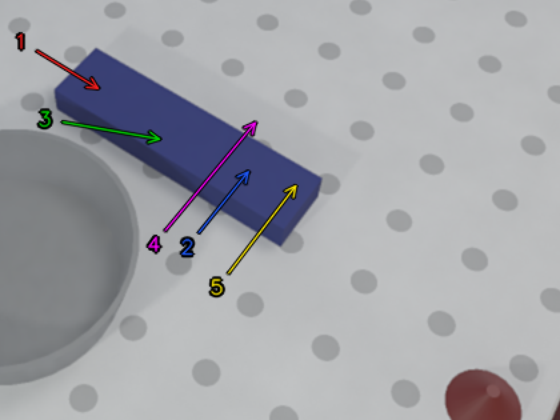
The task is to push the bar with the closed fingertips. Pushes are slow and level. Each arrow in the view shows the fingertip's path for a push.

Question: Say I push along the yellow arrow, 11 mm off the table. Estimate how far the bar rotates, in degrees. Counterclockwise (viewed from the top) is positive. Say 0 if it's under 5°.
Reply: 22
